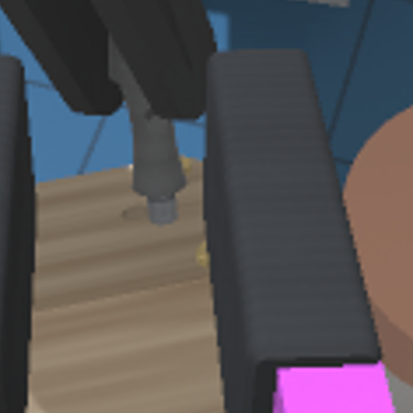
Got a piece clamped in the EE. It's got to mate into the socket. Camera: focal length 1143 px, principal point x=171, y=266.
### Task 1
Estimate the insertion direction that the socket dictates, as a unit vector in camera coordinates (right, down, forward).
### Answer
[0.12, 0.83, 0.54]
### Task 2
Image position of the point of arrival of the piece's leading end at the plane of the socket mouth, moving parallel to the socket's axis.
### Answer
x=163, y=219
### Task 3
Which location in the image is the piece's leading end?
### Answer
x=163, y=218
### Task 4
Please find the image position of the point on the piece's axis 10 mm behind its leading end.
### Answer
x=157, y=164
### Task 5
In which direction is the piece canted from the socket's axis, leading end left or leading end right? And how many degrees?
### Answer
1.0° left
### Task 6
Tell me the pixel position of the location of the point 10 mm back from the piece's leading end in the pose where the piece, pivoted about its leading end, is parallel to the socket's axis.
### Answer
x=156, y=165
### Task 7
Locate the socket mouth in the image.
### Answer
x=136, y=212
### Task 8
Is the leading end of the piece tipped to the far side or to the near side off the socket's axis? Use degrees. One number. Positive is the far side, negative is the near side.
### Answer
-1.3
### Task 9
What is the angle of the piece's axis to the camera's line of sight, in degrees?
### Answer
60.8
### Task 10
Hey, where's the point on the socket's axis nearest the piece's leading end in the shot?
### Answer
x=136, y=211
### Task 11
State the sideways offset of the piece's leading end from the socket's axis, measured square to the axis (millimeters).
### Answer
5.6
